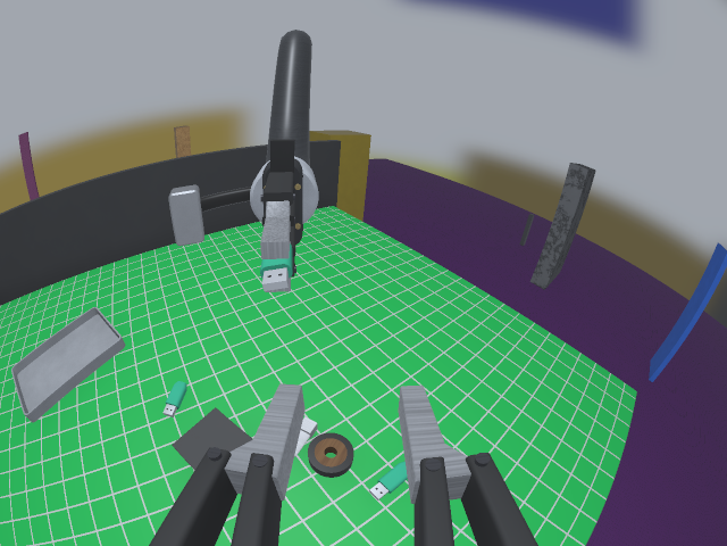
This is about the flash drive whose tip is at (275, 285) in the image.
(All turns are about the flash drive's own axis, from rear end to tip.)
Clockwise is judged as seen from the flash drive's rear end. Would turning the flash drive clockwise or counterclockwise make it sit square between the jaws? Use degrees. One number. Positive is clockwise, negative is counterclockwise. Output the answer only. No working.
-7.7

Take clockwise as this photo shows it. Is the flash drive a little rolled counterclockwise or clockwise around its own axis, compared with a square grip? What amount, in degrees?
counterclockwise, 7.7 deg

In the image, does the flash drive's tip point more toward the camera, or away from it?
toward
